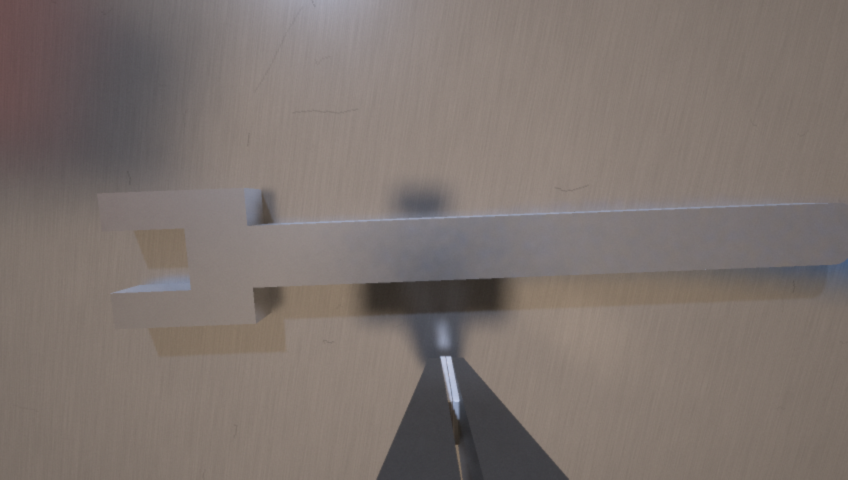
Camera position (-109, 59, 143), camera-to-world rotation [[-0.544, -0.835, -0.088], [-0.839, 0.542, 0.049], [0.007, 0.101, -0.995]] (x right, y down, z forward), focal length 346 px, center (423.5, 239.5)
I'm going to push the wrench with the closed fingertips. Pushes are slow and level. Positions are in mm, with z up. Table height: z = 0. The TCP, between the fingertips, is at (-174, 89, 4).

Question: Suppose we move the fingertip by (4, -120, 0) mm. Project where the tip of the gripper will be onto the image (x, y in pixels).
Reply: (691, 211)

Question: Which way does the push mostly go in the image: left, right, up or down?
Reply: right

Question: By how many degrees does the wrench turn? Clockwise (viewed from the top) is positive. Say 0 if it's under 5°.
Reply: -10
